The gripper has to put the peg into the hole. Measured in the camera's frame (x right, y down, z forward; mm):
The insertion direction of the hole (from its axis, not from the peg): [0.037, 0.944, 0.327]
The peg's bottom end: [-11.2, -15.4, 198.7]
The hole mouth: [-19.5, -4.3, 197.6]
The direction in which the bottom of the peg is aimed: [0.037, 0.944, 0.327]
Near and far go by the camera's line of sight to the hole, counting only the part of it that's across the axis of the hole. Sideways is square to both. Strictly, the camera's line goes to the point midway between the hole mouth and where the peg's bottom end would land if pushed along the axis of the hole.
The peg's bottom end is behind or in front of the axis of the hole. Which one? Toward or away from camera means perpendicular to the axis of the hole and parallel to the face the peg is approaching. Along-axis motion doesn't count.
behind
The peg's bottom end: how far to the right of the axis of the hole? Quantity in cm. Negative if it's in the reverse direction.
0.9
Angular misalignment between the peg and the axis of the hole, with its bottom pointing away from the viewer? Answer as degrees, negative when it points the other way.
0
